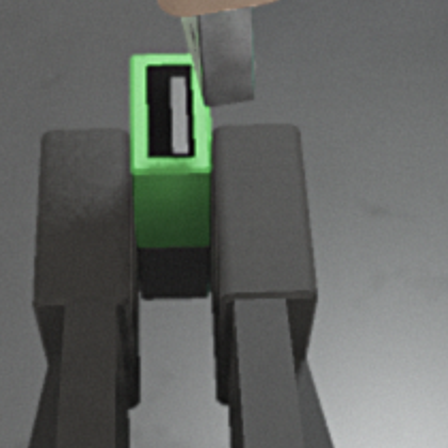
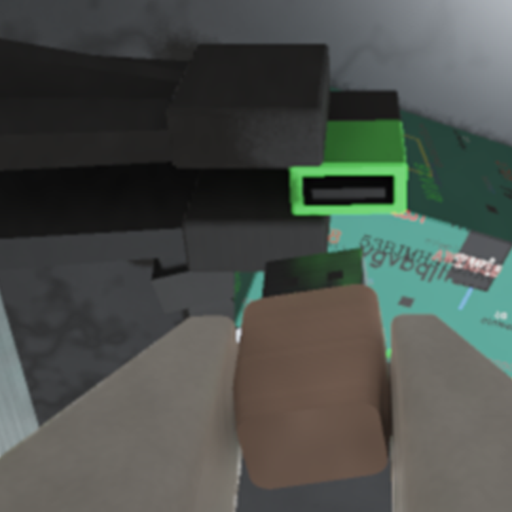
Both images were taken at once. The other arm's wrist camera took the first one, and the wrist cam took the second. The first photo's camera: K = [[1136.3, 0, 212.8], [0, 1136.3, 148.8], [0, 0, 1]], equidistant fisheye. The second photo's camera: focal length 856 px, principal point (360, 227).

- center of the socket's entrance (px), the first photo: (170, 109)
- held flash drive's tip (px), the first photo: (216, 56)
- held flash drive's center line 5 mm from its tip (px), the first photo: (214, 15)
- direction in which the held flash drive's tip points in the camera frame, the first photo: [0.04, 0.63, 0.77]
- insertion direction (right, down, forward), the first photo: [-0.01, 0.62, 0.79]
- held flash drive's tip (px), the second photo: (316, 268)
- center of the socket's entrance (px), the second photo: (348, 190)
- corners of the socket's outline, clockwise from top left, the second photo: (300, 175), (395, 174), (394, 205), (302, 206)
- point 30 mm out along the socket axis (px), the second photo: (347, 338)
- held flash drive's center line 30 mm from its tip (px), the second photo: (313, 441)
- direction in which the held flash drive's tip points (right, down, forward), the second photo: [-0.03, -0.49, 0.87]
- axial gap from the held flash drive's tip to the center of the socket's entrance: 11.8 mm
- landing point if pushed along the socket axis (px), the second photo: (319, 218)
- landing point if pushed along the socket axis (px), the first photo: (214, 139)
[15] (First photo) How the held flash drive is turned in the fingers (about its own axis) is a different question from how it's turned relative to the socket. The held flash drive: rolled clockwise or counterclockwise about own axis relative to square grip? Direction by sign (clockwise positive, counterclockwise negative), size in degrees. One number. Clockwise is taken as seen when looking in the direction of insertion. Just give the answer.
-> -9
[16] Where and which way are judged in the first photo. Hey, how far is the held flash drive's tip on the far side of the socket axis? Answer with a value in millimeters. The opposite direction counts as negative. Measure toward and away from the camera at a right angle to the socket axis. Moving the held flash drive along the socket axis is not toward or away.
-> -3.8
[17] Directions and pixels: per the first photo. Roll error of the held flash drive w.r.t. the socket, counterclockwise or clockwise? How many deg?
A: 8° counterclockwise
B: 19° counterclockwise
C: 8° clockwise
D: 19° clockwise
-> A
